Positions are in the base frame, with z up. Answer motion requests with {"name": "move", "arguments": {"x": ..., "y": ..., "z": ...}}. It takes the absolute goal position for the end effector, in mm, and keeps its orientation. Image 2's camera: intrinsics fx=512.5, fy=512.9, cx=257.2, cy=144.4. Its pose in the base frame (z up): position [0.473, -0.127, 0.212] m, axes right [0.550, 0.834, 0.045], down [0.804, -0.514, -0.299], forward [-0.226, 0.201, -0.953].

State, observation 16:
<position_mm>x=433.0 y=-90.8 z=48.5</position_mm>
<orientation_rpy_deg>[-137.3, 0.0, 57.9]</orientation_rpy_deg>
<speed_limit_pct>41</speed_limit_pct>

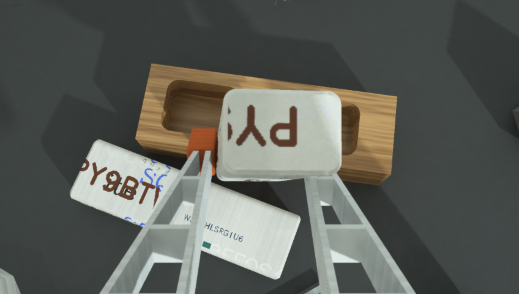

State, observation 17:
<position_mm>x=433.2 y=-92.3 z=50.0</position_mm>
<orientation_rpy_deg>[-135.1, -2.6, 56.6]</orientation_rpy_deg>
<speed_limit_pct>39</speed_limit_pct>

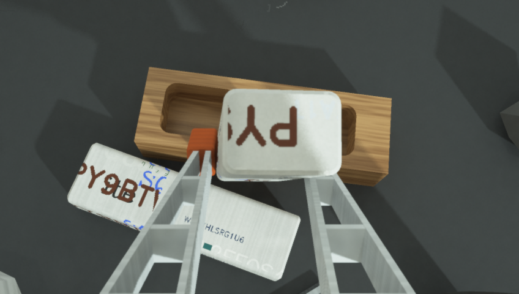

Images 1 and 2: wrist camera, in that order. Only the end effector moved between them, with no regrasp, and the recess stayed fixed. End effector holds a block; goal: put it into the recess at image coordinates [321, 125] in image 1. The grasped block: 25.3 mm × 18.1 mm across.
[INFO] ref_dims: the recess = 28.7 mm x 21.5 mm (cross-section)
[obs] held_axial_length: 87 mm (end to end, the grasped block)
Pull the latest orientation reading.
[-135.1, -2.6, 56.6]
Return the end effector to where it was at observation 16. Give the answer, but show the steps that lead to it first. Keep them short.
Now at x=433.2 y=-92.3 z=50.0
Move by x=-0.2 y=1.5 z=-1.5
x: 433.2 - 0.2 = 433.0
y: -92.3 + 1.5 = -90.8
z: 50.0 - 1.5 = 48.5
=> {"name": "move", "arguments": {"x": 433.0, "y": -90.8, "z": 48.5}}
